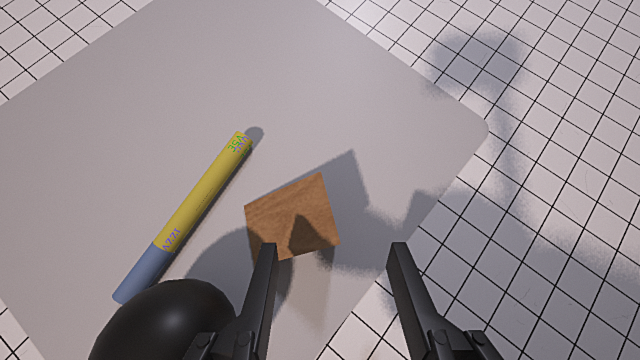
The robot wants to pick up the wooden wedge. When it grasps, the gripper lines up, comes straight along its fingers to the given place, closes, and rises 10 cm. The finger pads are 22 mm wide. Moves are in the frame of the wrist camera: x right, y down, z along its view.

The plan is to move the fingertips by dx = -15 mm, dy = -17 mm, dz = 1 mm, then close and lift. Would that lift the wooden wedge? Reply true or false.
false
